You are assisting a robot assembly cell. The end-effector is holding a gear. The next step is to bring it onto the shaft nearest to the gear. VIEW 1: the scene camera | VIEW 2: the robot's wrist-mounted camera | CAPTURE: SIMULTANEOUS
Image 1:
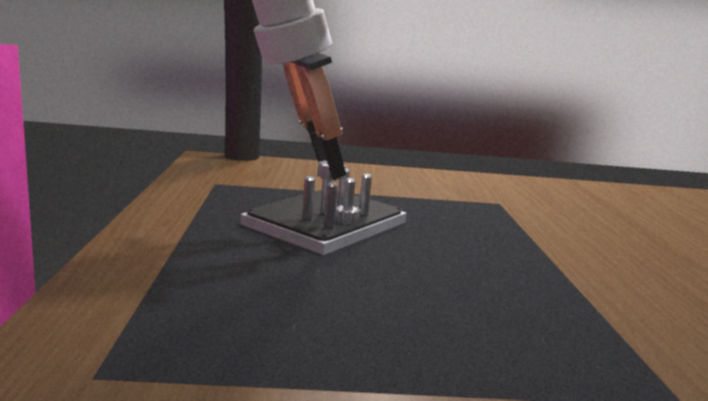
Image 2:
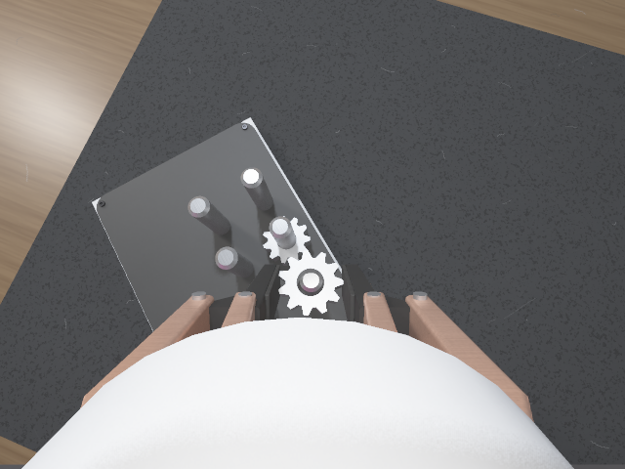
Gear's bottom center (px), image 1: [330, 176]
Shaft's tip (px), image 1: [332, 183]
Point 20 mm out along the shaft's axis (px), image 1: [334, 165]
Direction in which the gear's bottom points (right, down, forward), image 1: [-0.13, 0.95, 0.29]
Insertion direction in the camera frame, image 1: [-0.08, 0.95, 0.29]
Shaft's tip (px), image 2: [311, 279]
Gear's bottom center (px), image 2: [310, 285]
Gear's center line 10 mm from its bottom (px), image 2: [310, 283]
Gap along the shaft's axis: 7.6 mm
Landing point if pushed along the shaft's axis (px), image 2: [311, 286]
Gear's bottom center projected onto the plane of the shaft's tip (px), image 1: [329, 183]
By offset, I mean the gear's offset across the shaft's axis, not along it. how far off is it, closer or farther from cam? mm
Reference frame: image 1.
closer, 1.4 mm
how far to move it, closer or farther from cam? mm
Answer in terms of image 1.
farther, 1.4 mm
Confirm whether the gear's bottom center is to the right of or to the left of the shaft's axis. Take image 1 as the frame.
Left
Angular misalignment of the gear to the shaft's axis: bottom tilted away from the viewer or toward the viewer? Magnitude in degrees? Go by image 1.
0 deg
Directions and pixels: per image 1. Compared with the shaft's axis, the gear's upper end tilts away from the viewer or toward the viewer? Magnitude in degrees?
0 deg
